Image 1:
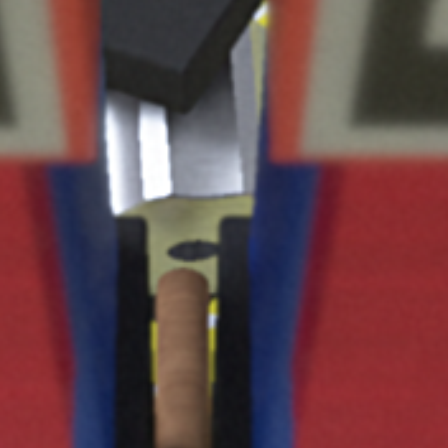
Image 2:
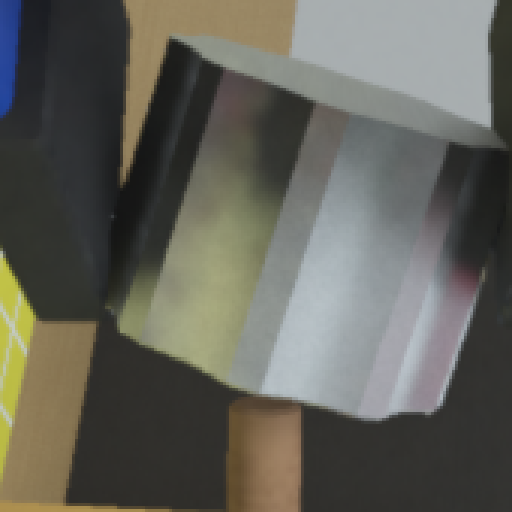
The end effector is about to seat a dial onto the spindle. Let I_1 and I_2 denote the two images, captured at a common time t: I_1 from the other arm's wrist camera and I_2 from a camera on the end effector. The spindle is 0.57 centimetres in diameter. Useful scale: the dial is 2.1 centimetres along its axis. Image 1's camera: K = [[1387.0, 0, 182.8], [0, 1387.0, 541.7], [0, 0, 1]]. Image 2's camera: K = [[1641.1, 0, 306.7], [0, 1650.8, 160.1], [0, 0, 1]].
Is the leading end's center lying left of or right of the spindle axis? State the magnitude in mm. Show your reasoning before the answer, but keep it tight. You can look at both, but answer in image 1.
Leading end at (193, 251), spindle at (183, 282)
Gap along the axis ≈ 4.4 mm
Pushed straight on, it lands at (194, 282)
Its miss has a component of 10.9 px right
Scale that way ≈ 9.09 px/mm
Offset = 10.9 / 9.09 = 1.2 mm
Final answer: Right, 1.2 mm
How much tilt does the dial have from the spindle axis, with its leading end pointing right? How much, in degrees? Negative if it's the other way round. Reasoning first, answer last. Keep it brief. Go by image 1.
Leading end at (193, 251)
10 mm back along its center line: (187, 168)
If it were straight, that would be at (193, 183)
The difference has a component of 5.8 px left
At about 8.78 px/mm, that's 5.8 / 8.78 = 0.7 mm
Its tail end leans asin(0.7 / 10) = 4° that way, so its leading end points right
Final answer: 4
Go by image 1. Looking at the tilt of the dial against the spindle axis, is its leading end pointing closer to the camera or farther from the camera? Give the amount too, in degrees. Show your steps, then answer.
Leading end at (193, 251)
10 mm back along its center line: (187, 168)
If it were straight, that would be at (193, 183)
The difference has a component of 18.1 px closer to the camera
At about 6.21 px/mm, that's 18.1 / 6.21 = 2.9 mm
Its tail end leans asin(2.9 / 10) = 17° that way, so its leading end points farther from the camera
Final answer: Farther, 17°
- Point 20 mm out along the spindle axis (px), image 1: (183, 146)
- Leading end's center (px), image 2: (266, 344)
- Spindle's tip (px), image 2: (265, 402)
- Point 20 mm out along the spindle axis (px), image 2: (268, 147)
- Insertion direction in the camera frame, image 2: [-0.01, 1.00, 0.08]
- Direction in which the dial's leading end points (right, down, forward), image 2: [-0.31, 0.94, 0.14]
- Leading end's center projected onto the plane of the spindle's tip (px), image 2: (265, 399)
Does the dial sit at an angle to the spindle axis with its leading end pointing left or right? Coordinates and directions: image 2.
Left
